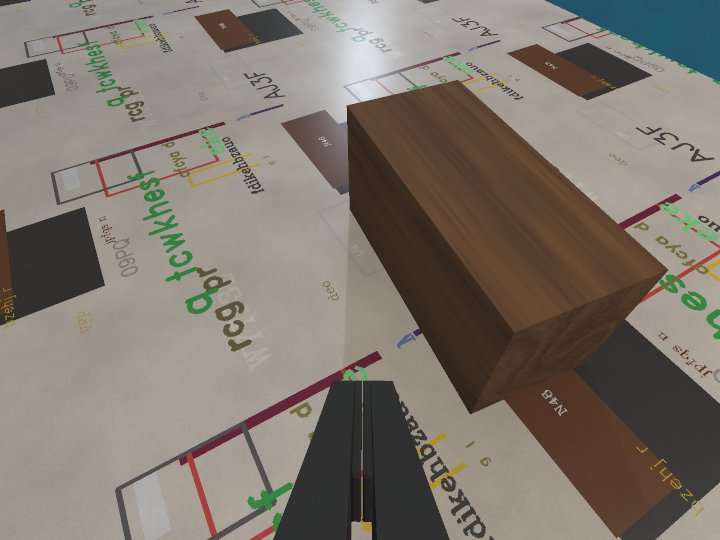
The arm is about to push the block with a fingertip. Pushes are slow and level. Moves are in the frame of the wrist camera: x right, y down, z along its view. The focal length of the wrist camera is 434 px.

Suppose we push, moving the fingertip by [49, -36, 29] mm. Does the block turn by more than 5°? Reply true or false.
true

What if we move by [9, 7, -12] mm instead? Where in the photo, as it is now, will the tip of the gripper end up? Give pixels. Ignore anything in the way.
[400, 441]

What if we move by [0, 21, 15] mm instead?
[362, 453]

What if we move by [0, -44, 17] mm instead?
[362, 240]

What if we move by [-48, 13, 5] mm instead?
[194, 438]
